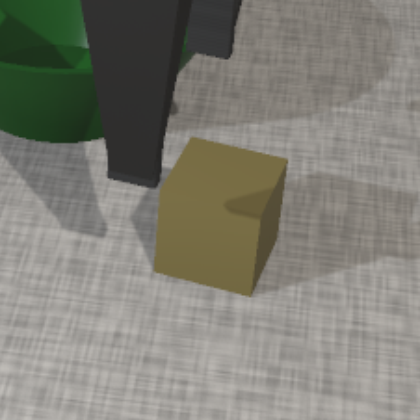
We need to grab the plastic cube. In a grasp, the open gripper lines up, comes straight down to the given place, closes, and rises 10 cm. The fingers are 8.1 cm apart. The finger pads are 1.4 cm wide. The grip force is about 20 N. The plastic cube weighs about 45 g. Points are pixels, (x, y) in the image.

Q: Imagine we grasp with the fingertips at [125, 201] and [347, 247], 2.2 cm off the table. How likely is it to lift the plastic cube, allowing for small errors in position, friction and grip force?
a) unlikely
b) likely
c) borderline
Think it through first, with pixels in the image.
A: Way in: clear.
The fingers overlap it by 1.5 cm from their tips.
Width at the pads: 3.7 cm
Once gripped, the pads press on it head-on.
Weight: about 45 g
Center of mass: [220, 215], 0.9 cm horizontally from the middle of where it's gripped
The pads can hold that.
Answer: b
